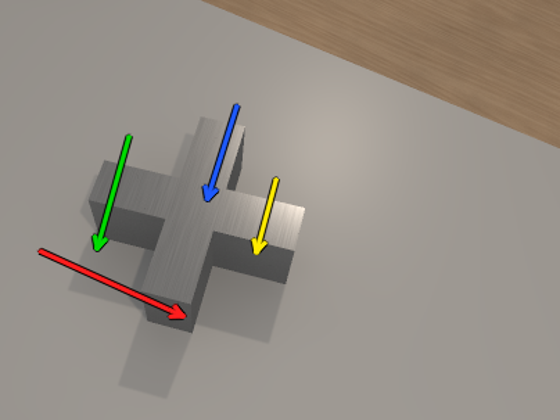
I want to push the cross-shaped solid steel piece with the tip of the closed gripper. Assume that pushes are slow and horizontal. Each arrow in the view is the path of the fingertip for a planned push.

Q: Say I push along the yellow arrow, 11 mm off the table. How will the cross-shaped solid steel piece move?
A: It slides, and turns clockwise by about 30° (seen from above).
